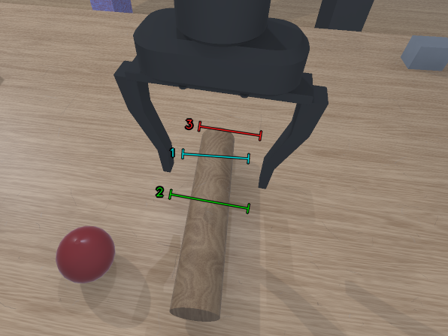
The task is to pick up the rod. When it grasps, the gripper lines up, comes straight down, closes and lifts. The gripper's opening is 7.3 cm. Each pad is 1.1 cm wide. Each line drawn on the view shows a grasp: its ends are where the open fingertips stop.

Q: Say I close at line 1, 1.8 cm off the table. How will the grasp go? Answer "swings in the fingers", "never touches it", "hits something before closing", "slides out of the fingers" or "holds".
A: holds
